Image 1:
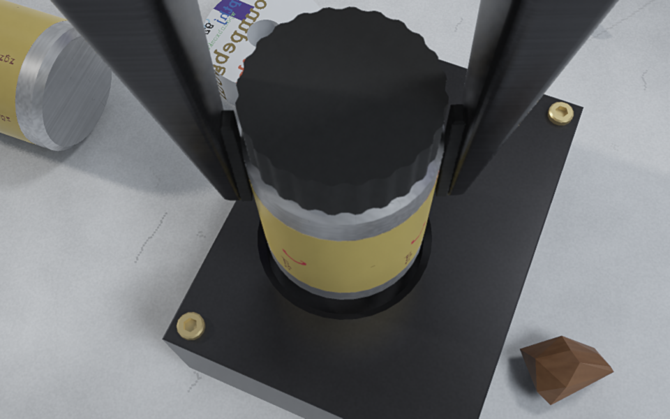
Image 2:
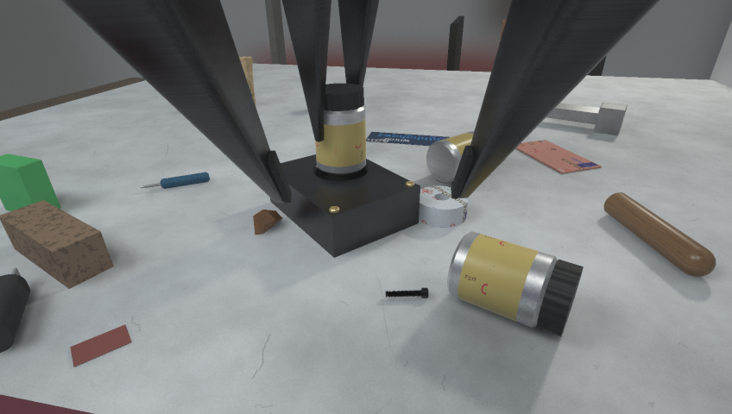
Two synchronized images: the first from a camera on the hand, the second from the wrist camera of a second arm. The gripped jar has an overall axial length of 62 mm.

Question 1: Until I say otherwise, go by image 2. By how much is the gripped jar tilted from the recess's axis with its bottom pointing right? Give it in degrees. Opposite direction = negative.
0
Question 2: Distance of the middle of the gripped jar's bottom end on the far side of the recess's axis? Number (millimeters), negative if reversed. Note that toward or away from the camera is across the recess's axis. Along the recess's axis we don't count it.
-0.5
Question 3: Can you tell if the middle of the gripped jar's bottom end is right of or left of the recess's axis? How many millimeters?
right, 0.5 mm
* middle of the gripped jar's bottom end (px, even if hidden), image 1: (344, 226)
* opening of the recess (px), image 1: (344, 234)
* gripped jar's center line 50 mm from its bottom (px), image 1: (342, 125)
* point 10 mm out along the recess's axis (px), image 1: (344, 219)
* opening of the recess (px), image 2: (341, 169)
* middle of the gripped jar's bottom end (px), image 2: (341, 165)
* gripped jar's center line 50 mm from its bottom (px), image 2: (339, 104)
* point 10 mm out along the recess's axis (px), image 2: (340, 157)
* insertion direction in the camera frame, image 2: [0.01, 0.88, 0.47]
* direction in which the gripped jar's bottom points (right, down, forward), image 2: [0.01, 0.88, 0.47]
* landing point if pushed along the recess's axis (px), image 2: (341, 169)
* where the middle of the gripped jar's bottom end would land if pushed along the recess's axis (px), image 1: (344, 232)
